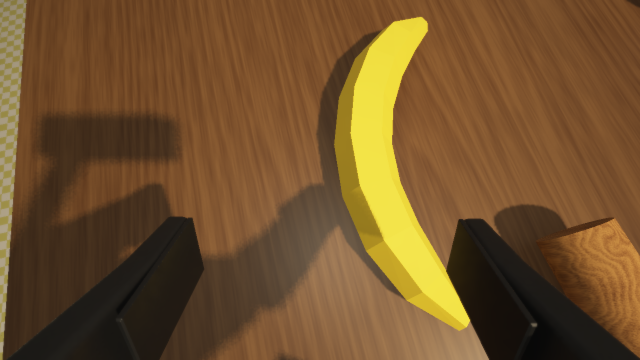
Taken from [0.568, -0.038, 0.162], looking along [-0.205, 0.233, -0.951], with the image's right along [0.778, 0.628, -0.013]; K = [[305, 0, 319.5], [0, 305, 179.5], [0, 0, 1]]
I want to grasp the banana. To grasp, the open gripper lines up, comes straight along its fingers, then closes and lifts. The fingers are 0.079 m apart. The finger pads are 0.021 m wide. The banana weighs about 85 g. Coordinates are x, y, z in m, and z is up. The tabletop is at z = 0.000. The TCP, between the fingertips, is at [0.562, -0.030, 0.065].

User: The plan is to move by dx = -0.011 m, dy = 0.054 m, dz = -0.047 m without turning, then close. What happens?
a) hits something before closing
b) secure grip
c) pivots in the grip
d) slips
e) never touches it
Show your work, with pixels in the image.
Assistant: Open fingertips: [295, 156] and [451, 157]
Their height above the table: 0.018 m
Way in: clear.
The fingers overlap it by 0.021 m from their tips.
Width at the pads: 0.030 m
Once gripped, the pads press on it about 10° from head-on.
Weight: about 85 g
Center of mass: [382, 144]
The pads can hold that.
Answer: b
